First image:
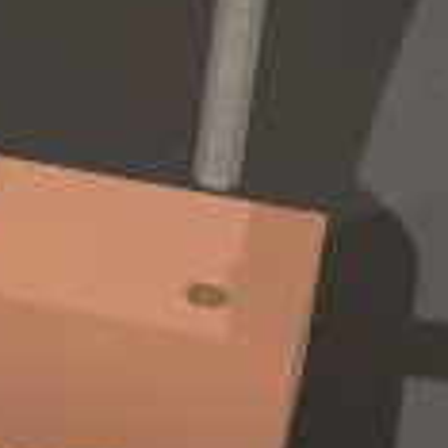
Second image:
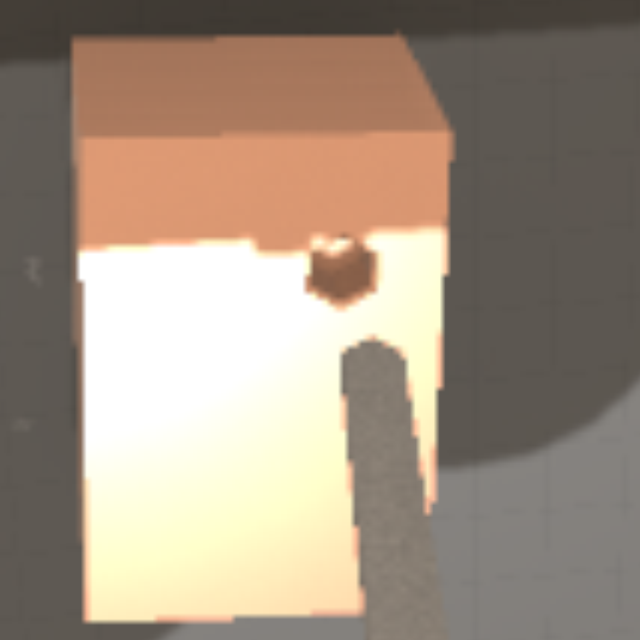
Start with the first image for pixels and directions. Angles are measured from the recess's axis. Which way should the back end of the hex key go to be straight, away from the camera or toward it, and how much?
Toward the camera, 5 degrees.
